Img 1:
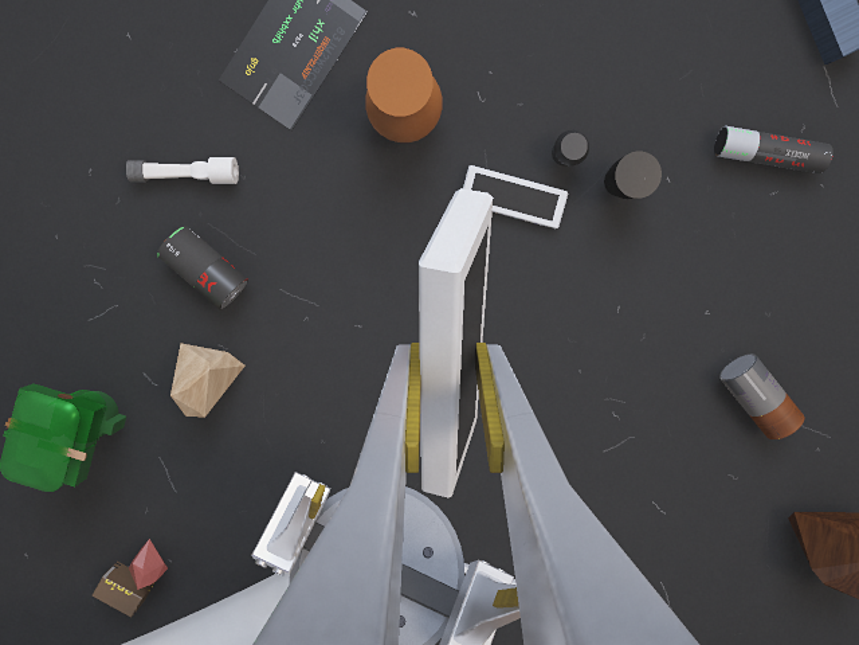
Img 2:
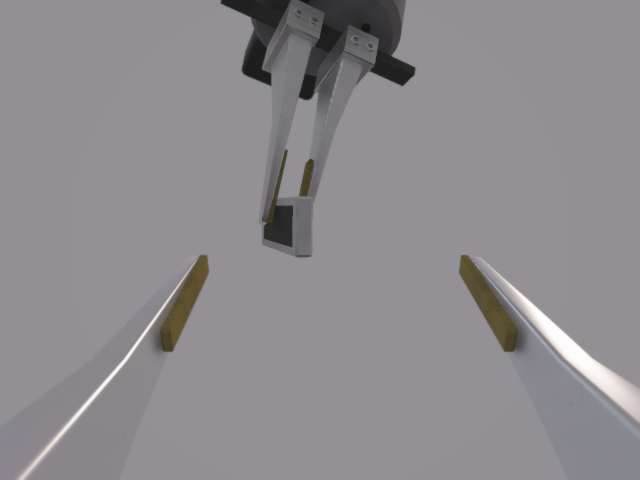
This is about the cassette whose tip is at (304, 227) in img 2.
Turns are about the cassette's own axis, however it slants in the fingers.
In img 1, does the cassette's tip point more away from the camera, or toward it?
away
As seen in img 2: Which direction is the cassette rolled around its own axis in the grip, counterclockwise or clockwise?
counterclockwise
